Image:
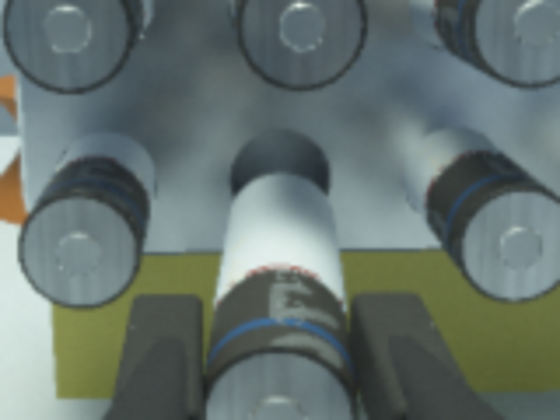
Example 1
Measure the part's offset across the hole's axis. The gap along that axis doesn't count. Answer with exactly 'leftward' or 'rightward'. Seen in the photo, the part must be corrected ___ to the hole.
rightward
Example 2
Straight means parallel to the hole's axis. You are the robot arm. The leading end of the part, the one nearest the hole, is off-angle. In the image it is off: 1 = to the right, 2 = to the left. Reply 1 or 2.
1
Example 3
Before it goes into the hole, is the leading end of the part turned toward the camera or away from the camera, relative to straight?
toward
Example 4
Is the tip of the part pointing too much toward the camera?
Yes
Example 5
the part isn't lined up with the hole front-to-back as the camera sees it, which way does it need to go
forward, toward the camera
